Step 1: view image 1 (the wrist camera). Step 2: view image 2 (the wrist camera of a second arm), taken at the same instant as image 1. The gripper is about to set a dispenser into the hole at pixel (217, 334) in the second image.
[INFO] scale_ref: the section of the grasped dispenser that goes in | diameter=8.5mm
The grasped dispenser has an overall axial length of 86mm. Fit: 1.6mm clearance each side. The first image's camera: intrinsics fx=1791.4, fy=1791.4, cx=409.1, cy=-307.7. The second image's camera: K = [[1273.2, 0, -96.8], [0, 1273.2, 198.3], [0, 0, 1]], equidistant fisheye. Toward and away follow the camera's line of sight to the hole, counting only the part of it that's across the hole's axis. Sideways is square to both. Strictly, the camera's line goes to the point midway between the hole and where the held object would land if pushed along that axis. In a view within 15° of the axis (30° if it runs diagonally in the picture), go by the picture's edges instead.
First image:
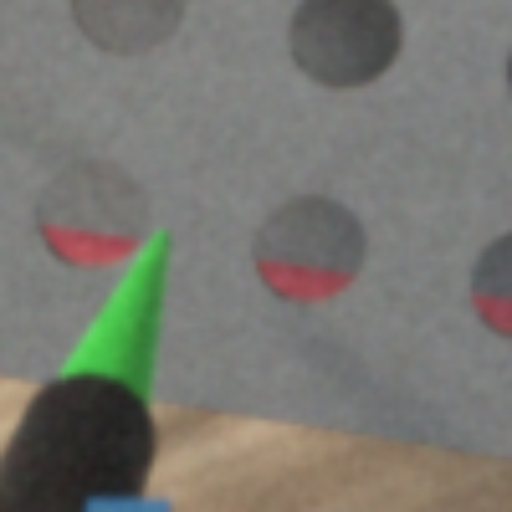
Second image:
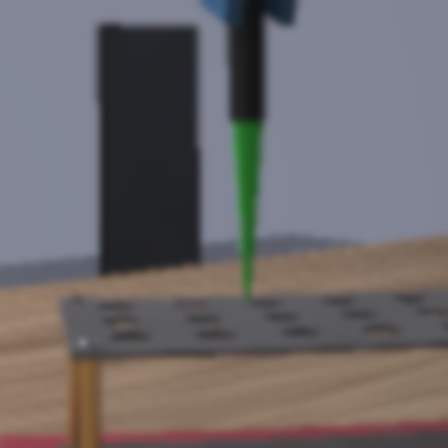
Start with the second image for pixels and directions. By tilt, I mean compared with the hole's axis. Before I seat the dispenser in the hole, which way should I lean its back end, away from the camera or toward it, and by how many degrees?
Toward the camera, by 2 degrees.

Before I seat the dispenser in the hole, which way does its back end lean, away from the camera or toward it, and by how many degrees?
Away from the camera, by 2 degrees.

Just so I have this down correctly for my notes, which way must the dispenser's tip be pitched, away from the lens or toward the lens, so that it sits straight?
Away

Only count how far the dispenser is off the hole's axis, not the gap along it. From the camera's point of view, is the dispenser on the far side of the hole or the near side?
The far side

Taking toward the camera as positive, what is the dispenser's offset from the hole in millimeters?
-3.3 mm

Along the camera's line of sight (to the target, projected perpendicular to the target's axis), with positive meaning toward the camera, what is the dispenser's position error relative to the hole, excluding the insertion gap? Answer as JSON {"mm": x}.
{"mm": -3.3}

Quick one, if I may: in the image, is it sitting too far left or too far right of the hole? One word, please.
right

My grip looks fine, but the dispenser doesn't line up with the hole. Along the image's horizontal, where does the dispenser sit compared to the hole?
To the right of it.
